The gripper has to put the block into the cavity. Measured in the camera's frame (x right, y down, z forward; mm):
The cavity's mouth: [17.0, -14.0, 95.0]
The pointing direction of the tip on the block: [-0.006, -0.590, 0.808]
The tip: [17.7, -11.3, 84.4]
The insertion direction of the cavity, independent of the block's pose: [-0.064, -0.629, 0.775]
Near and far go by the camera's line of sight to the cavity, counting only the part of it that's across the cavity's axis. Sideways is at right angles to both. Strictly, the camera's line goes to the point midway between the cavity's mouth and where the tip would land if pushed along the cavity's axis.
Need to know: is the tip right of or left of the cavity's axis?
right
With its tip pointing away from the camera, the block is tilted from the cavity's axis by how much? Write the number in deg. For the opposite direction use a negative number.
4
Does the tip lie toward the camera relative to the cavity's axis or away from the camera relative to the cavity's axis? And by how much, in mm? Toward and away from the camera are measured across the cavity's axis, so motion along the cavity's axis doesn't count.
toward, 4 mm
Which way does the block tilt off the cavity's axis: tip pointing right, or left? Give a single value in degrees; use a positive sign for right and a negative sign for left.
2
